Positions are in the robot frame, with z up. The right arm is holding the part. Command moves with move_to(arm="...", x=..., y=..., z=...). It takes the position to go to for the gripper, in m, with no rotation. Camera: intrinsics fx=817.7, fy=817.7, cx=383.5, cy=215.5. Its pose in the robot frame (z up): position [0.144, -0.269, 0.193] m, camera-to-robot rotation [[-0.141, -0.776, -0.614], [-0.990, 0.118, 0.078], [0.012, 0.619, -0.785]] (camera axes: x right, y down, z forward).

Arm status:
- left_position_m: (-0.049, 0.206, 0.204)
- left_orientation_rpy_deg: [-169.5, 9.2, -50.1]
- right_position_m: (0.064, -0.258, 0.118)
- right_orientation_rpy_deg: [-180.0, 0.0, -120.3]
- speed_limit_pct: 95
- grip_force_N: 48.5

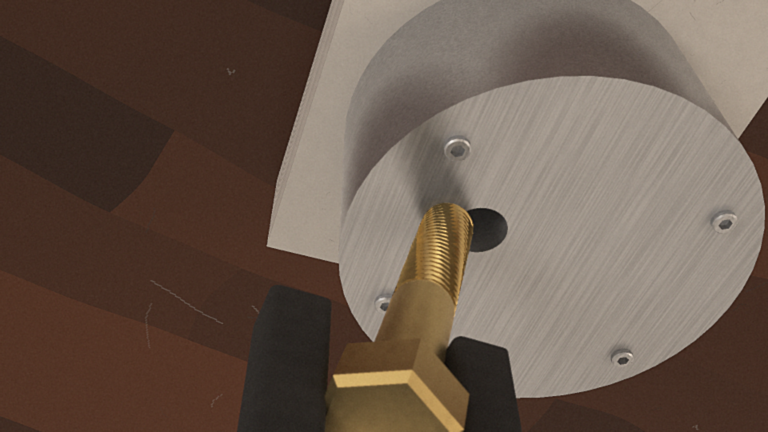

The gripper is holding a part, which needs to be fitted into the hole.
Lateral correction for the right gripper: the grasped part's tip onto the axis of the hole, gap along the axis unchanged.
move_to(arm="right", x=0.061, y=-0.264, z=0.118)
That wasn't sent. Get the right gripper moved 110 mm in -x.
move_to(arm="right", x=-0.046, y=-0.258, z=0.118)
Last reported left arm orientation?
[-169.5, 9.2, -50.1]
